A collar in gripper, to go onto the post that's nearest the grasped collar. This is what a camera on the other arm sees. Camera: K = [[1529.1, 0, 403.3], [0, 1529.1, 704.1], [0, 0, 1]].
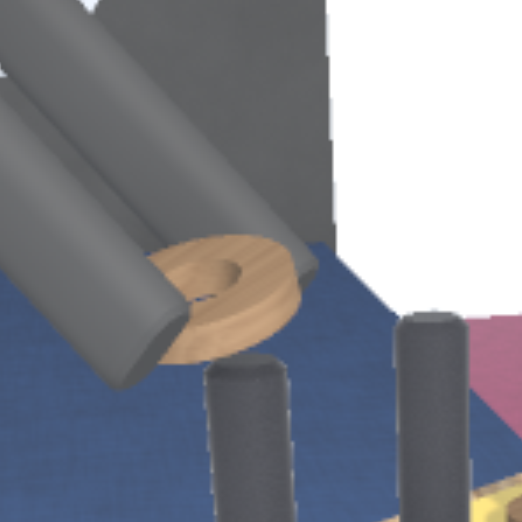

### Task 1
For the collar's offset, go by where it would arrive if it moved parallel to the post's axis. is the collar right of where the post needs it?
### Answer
no
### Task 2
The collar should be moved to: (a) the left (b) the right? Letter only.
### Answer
b
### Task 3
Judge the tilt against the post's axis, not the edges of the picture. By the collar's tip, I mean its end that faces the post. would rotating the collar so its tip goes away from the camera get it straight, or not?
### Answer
no
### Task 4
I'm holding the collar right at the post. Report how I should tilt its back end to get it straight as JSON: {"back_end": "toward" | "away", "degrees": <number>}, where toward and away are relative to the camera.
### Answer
{"back_end": "away", "degrees": 15.5}
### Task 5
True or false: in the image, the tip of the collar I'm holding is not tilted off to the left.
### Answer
True
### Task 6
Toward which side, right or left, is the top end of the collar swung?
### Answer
left
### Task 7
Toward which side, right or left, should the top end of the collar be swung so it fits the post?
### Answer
right
